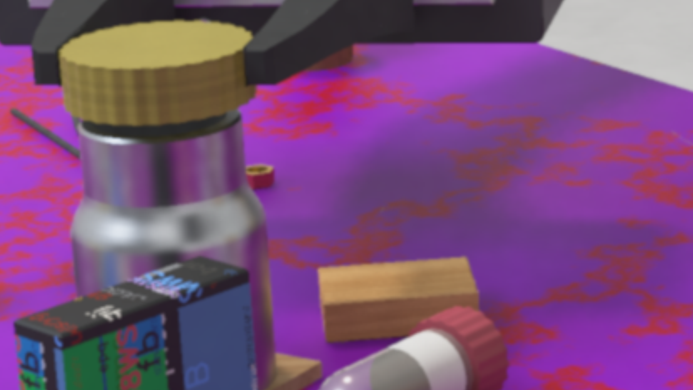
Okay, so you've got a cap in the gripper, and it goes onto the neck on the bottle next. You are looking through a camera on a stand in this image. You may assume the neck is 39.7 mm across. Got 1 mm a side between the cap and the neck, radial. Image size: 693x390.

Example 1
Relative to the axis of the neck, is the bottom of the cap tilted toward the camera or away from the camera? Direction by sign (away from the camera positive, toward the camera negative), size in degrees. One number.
0
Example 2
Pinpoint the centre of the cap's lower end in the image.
(160, 98)
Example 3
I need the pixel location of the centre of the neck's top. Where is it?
(159, 117)
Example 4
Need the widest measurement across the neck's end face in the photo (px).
158 px
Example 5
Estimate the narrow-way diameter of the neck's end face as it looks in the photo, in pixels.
41 px
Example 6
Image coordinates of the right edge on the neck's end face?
(238, 111)
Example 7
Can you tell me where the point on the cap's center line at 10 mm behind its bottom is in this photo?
(157, 58)
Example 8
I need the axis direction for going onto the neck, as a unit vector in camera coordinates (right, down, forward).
[0.05, 0.96, 0.27]
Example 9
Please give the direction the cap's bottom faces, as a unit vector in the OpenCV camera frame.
[0.05, 0.96, 0.27]
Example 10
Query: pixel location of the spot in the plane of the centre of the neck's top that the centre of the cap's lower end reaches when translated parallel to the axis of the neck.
(162, 118)
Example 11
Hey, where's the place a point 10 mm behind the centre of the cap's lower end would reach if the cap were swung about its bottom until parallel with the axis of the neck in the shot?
(157, 58)
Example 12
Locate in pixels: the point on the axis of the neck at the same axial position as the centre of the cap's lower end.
(158, 98)
